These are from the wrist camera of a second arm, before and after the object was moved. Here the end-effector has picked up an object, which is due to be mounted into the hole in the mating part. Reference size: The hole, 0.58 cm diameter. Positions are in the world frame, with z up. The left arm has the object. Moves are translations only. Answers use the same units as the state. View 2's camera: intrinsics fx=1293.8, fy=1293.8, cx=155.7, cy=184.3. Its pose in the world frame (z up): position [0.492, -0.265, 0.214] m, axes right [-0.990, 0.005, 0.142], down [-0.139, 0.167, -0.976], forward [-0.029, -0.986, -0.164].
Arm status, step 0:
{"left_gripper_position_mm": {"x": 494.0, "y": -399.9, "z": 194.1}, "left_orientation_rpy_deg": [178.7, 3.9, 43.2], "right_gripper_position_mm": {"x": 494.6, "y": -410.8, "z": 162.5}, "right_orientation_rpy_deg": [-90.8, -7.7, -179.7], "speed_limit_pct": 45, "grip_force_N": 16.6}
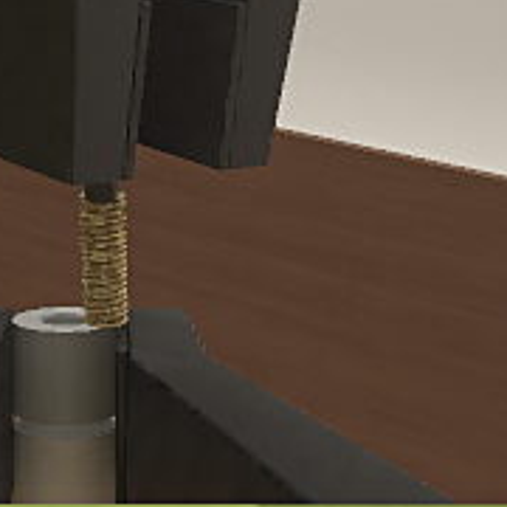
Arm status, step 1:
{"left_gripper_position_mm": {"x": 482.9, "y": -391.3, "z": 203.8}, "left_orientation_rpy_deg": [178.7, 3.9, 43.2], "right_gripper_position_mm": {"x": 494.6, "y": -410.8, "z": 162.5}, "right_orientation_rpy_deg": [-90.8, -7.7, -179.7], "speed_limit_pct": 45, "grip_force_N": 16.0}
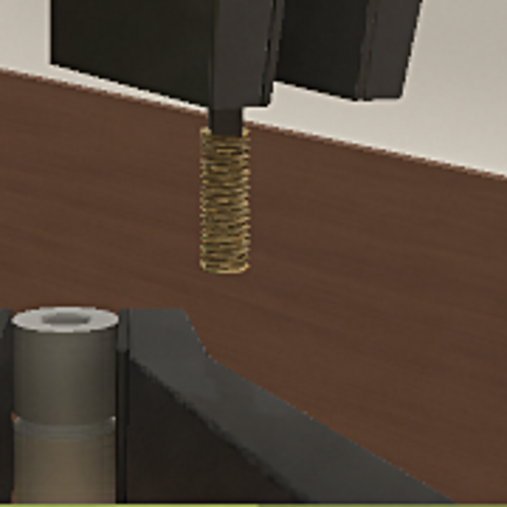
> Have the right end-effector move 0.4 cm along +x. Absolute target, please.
{"x": 498.6, "y": -410.8, "z": 162.5}

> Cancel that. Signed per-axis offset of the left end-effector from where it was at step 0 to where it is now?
{"x": -11.1, "y": 8.6, "z": 9.7}
